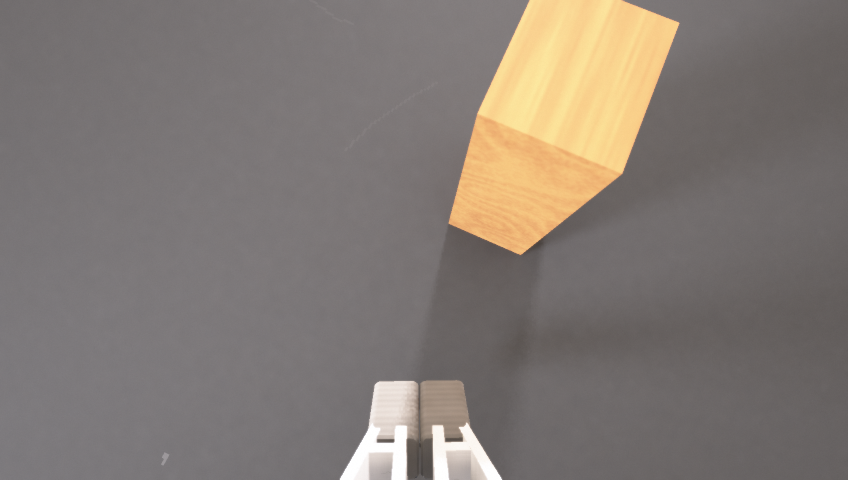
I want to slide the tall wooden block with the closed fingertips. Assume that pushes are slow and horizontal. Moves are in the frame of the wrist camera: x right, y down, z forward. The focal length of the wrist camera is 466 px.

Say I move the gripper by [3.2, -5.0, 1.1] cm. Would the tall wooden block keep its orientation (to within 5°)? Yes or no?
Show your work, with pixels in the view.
The push goes from [419, 399] to [543, 187].
In the view, it goes mostly up.
The center of mass is at [528, 153]. Projected to the push's height, it's at [516, 174].
The push's line passes right of the center of mass.
Pushing up, right of the center of mass, turns it counterclockwise.
Answer: No
